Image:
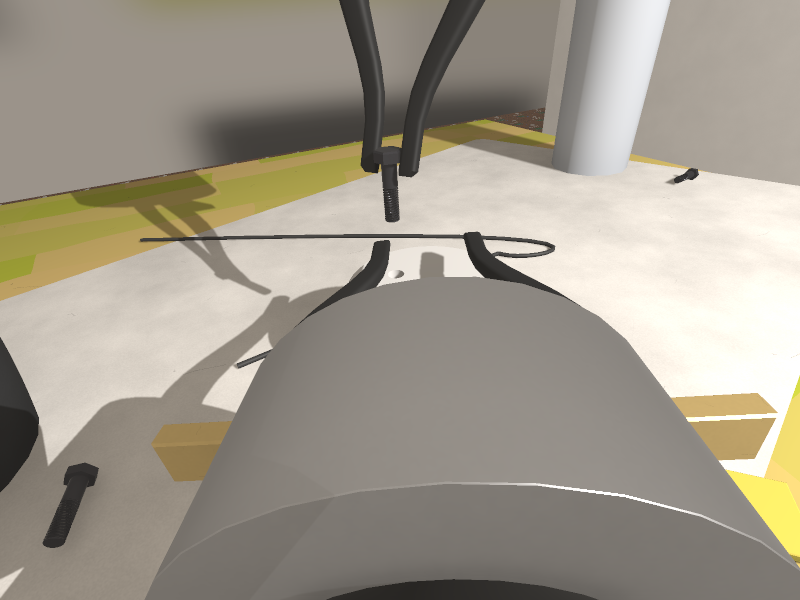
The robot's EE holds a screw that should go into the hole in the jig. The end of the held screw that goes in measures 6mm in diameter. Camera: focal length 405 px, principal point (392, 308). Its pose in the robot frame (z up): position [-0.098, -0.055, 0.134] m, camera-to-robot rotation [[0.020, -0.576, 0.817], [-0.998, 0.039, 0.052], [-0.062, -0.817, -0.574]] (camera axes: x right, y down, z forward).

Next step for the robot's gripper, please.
It's lined up and straight, so guide it straight in.
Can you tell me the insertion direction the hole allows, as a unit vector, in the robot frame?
[0.00, 0.00, -1.00]
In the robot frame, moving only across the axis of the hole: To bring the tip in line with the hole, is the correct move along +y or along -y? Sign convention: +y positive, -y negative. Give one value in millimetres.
0
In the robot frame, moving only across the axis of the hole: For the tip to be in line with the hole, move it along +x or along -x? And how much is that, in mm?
0 mm
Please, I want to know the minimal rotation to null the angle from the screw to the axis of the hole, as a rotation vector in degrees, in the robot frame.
[0, 0, 0]
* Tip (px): (392, 219)
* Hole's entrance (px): (396, 274)
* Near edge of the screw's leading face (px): (392, 222)
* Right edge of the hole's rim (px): (404, 273)
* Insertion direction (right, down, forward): [0.06, 0.82, 0.57]
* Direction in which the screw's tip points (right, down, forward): [0.06, 0.82, 0.57]
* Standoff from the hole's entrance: 25 mm
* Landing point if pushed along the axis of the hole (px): (396, 273)
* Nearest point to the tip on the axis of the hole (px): (392, 219)
